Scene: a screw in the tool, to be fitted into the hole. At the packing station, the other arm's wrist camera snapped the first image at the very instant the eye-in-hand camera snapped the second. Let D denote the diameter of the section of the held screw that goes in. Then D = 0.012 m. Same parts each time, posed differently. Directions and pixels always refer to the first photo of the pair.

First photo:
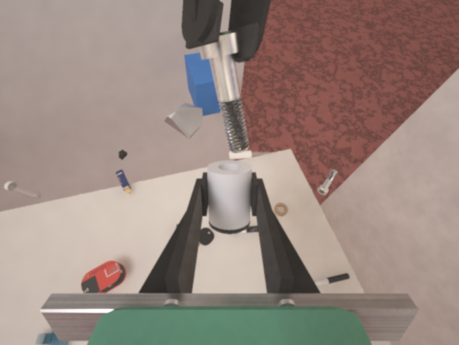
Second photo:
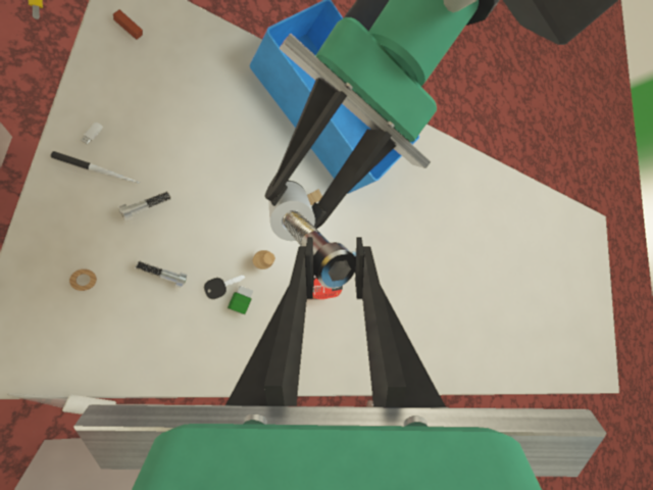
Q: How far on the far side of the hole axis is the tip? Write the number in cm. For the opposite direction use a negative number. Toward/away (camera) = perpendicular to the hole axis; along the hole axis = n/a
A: -0.50
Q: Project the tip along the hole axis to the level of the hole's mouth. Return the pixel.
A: [238, 169]

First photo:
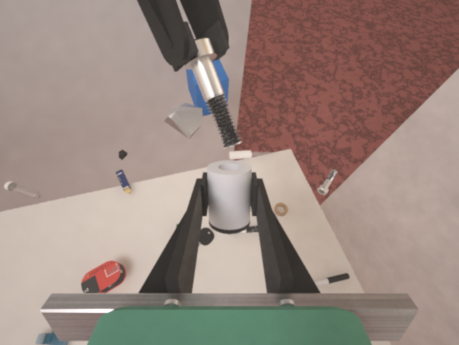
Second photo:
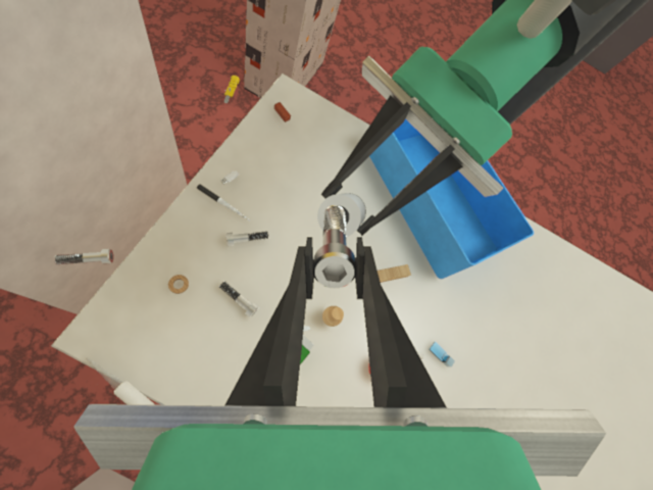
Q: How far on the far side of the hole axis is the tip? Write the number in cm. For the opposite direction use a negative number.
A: -0.18
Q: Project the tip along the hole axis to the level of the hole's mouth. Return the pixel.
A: [233, 167]

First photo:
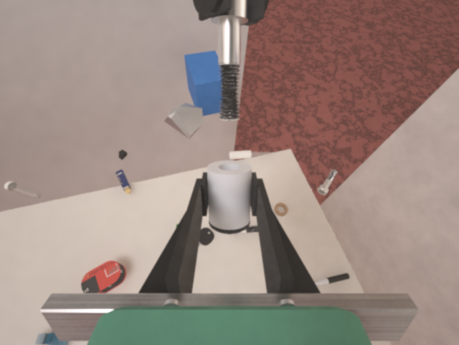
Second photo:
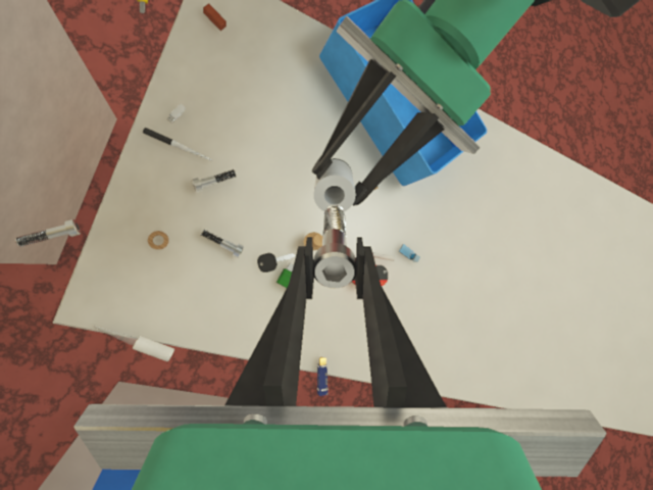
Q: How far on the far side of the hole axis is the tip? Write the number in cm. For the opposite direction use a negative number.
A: 0.00
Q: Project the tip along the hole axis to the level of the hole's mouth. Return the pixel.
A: [229, 166]

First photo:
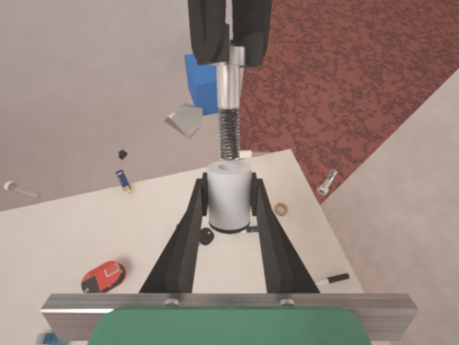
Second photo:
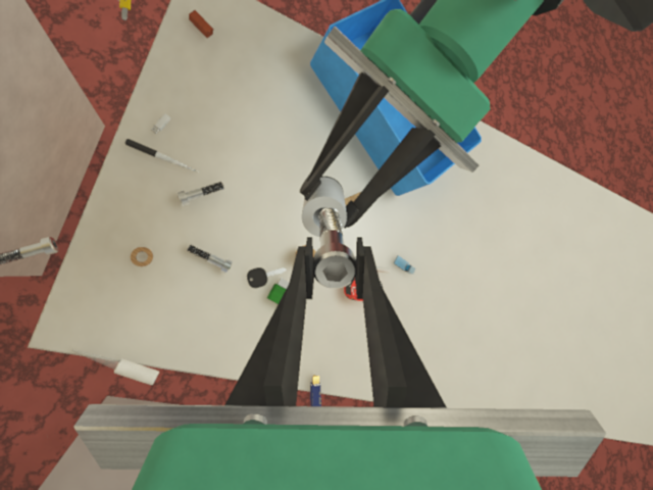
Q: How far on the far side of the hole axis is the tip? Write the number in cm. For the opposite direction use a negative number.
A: -0.51
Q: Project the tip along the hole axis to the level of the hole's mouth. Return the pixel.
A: [229, 169]
